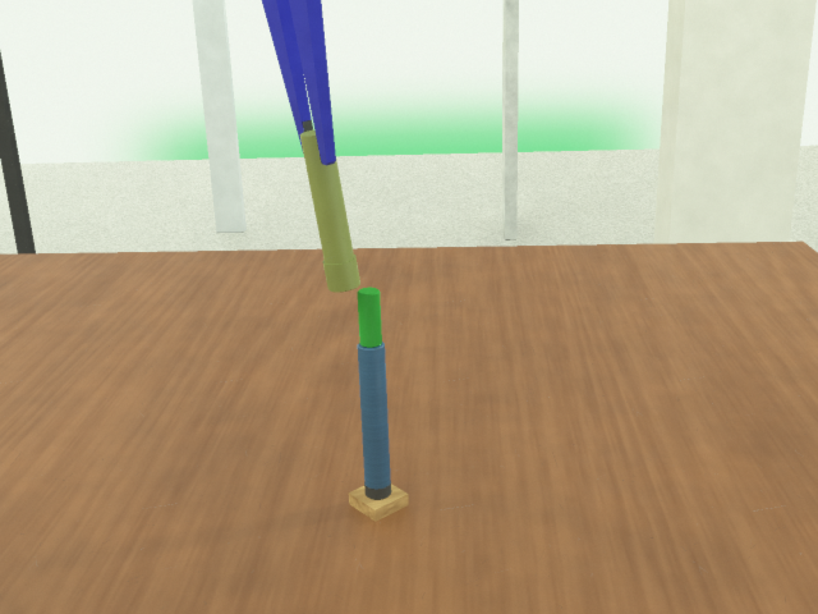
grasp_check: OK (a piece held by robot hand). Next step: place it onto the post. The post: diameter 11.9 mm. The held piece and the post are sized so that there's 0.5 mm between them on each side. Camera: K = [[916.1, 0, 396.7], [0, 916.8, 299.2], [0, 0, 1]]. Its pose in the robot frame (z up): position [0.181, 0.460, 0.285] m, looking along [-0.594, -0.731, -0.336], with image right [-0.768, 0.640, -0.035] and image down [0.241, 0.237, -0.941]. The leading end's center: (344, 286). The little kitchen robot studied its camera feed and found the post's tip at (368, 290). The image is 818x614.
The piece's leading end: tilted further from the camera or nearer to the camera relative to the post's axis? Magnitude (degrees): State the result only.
further, 2°
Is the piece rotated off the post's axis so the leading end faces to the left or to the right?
right
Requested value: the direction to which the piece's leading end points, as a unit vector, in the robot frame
[-0.11, 0.05, -0.99]
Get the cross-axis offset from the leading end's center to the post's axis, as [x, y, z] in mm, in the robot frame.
[-13.3, 2.8, 0.0]
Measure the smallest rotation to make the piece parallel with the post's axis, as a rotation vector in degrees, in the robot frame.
[-3, -6, 0]
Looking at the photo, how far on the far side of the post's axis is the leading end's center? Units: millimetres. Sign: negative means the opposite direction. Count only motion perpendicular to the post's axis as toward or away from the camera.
-5.6
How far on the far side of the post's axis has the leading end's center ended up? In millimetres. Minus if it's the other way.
-5.6
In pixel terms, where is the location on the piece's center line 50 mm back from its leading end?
(326, 192)
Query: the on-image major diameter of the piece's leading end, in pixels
33 px
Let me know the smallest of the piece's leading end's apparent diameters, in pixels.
11 px
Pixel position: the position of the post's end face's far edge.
(368, 287)
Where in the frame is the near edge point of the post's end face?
(368, 293)
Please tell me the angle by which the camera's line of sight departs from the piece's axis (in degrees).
70°
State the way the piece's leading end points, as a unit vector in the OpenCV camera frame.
[0.15, 0.92, 0.37]
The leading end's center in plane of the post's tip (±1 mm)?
no
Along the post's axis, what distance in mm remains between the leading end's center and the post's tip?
5.1 mm
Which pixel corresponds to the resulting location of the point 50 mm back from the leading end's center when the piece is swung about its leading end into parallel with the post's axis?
(338, 190)
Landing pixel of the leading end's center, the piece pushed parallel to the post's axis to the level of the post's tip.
(344, 295)
